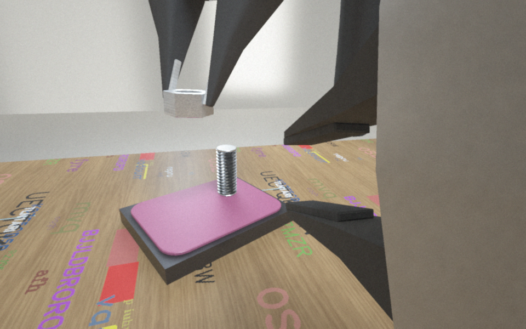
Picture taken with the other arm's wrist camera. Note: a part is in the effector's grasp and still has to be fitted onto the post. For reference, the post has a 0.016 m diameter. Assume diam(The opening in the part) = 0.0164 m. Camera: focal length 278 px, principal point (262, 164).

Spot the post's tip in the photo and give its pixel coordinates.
(226, 147)
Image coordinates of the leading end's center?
(189, 114)
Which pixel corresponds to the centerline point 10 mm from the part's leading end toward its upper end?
(188, 97)
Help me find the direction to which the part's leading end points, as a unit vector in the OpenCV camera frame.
[-0.05, 0.94, 0.33]
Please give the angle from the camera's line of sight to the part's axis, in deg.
80°
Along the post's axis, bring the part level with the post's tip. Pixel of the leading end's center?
(192, 161)
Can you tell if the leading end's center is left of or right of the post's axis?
left
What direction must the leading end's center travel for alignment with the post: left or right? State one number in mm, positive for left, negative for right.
-24.2
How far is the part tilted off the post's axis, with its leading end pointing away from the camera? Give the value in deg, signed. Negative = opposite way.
-2
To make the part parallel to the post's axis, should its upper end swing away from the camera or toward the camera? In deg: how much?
toward, 2°
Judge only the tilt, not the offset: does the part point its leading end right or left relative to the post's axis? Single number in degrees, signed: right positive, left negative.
-2
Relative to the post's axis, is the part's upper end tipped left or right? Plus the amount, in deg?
right, 2°
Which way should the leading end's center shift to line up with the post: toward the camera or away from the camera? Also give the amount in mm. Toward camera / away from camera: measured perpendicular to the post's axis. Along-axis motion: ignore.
Unclear from this view: somewhere between 24.0 mm away and 35.0 mm away. I'd look again from closer, or from another side.
